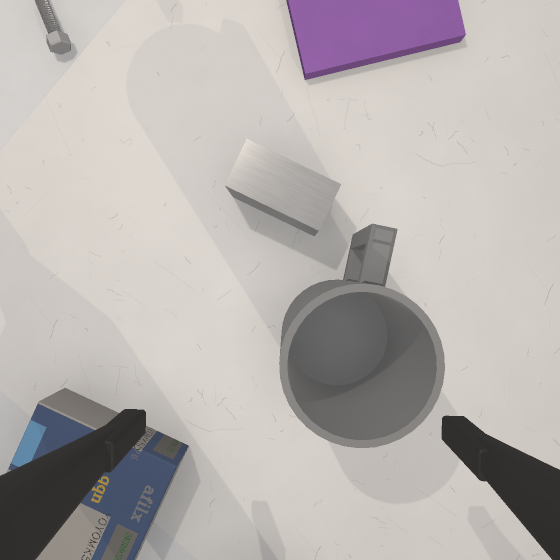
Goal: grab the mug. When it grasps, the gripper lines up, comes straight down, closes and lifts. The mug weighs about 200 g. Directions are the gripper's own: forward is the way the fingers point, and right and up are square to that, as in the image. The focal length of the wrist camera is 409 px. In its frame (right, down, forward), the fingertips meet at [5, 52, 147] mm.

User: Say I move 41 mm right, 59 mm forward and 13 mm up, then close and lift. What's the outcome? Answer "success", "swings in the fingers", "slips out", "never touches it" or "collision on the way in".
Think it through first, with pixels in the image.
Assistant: Open fingertips: [267, 354] and [478, 358]
Their height above the table: 60 mm
Way in: clear.
The fingers overlap it by 29 mm from their tips.
Width at the pads: 70 mm
Once gripped, the pads press on it head-on.
Weight: about 200 g
Center of mass: [347, 334], 8 mm horizontally from the middle of where it's gripped
The pads can hold that.
Answer: success

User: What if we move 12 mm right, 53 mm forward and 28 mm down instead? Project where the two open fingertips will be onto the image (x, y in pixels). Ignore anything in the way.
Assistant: [206, 438] and [423, 443]

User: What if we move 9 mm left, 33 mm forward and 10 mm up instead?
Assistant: [151, 370] and [391, 375]
